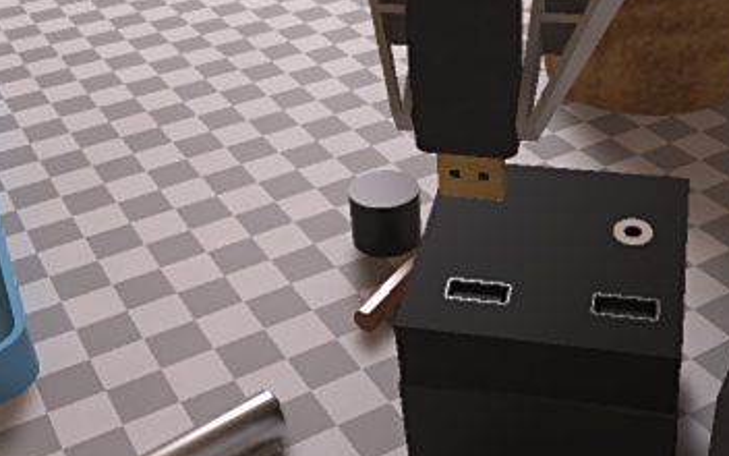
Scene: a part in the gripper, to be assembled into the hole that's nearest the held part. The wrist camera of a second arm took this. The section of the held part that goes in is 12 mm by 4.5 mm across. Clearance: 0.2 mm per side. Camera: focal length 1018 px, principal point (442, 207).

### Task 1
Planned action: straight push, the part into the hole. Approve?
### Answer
Yes. It's lined up and straight, so slide it straight in.
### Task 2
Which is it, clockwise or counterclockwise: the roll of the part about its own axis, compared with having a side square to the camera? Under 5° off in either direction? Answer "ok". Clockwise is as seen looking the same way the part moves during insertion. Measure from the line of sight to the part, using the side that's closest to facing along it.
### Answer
clockwise
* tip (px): (472, 191)
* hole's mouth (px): (478, 291)
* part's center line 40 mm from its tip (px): (463, 1)
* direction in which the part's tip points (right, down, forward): [0.06, 0.75, 0.65]
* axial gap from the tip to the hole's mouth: 27 mm
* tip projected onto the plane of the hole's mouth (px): (477, 291)
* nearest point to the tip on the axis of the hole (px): (472, 190)
